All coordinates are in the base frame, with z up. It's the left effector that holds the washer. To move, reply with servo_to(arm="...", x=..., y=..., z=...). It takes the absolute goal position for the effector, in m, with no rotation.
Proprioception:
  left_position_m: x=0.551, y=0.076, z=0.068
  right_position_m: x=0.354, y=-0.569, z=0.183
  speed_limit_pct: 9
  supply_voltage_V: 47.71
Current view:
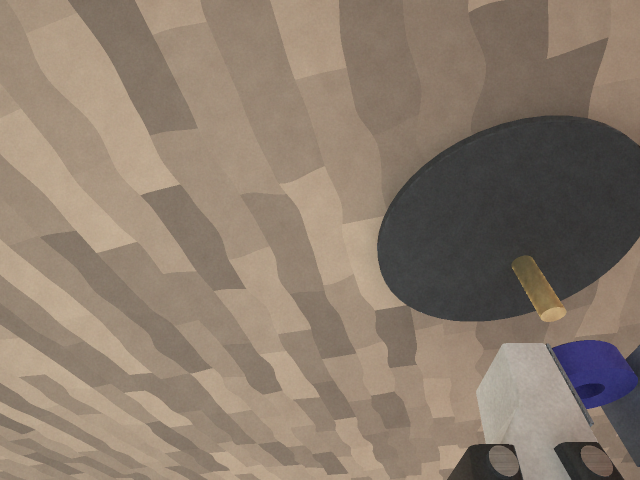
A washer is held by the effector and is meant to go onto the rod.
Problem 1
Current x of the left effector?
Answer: 0.551 m
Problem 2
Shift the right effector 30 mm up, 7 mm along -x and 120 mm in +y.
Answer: servo_to(arm="right", x=0.347, y=-0.449, z=0.213)
